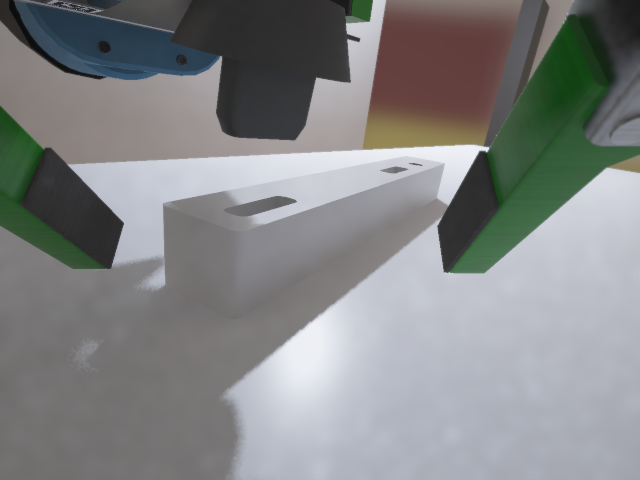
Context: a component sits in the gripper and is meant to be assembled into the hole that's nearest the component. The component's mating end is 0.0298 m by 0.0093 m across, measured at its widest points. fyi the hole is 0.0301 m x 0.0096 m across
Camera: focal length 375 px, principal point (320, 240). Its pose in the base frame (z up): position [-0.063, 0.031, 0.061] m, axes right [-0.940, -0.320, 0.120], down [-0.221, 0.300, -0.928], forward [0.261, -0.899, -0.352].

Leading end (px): (261, 135)
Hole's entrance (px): (263, 205)
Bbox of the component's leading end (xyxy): [222, 129, 295, 140]
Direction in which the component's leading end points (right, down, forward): [-0.24, 0.87, 0.44]
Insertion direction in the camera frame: [-0.12, 0.93, 0.35]
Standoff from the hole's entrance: 0.022 m
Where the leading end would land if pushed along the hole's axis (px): (256, 203)
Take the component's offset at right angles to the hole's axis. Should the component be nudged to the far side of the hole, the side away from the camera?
No
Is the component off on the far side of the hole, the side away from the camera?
Yes
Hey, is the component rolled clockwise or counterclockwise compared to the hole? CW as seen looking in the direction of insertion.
Clockwise
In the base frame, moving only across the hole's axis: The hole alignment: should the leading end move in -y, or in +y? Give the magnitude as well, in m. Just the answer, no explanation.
0.001 m +y
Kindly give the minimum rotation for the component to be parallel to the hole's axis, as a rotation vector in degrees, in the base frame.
[3, 9, 0]
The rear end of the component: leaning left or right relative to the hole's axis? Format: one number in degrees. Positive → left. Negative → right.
-6.1
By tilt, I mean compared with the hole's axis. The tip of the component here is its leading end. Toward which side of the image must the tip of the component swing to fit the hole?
Right
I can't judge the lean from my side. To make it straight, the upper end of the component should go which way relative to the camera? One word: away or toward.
away
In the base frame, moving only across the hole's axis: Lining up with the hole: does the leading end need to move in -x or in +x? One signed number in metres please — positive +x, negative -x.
-0.003
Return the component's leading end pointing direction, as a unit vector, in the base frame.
[0.15, -0.06, -0.99]
